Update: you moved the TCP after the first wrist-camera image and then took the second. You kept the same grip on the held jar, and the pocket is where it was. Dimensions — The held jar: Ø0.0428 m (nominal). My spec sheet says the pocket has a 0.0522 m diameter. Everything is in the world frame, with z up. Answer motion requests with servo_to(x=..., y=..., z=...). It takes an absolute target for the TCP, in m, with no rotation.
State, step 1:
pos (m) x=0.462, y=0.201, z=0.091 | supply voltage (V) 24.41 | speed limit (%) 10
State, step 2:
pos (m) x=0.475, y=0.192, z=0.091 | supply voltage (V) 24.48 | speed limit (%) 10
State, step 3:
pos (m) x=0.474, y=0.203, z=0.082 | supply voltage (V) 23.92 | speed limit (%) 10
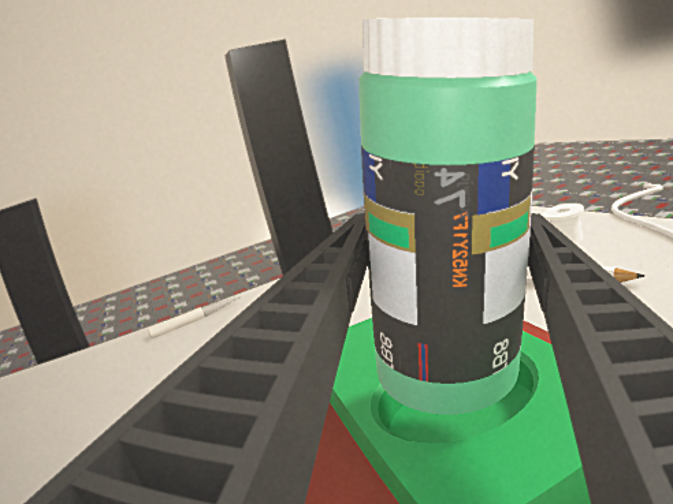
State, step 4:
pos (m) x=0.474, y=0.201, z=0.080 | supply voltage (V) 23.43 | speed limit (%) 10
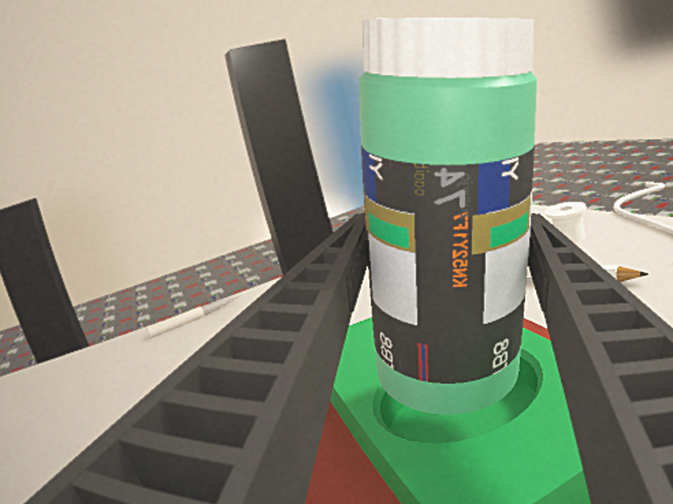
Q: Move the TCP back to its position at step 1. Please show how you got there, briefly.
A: Now at x=0.474, y=0.201, z=0.080
Move by x=-0.012, y=0.000, z=0.011
x: 0.474 - 0.012 = 0.462
y: 0.201 + 0.000 = 0.201
z: 0.080 + 0.011 = 0.091
=> servo_to(x=0.462, y=0.201, z=0.091)
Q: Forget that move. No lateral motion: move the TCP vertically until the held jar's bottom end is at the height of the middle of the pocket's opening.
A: servo_to(x=0.474, y=0.201, z=0.070)
